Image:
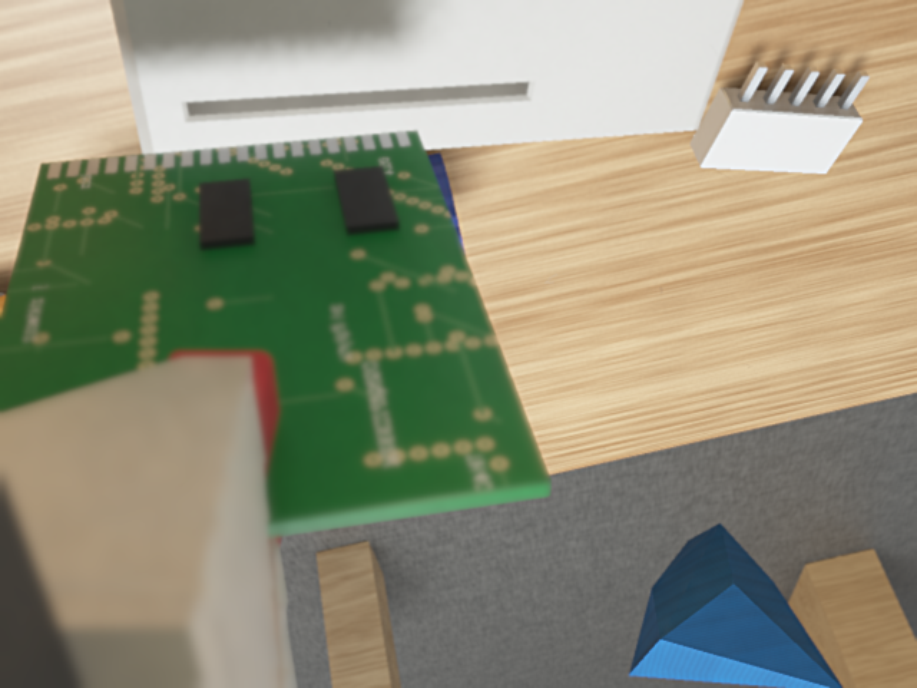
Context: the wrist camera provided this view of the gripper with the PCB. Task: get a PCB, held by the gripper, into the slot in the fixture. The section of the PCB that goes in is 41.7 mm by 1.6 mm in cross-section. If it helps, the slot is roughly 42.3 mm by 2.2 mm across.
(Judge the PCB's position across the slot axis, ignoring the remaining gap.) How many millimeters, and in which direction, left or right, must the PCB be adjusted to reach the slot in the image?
15.7 mm, right
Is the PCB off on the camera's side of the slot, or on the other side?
the camera's side
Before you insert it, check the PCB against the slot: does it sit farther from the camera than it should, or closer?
Closer
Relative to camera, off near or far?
Near
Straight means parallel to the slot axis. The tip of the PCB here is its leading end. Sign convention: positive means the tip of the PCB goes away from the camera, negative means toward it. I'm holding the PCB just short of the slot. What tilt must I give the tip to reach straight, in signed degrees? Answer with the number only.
-16
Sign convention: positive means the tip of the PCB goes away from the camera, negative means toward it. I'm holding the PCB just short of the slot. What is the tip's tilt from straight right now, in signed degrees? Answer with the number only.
16
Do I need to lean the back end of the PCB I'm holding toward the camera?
No.
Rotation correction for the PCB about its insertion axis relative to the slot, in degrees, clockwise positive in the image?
+2
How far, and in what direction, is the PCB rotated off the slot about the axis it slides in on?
2 degrees counterclockwise
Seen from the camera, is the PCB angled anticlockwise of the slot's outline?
Yes
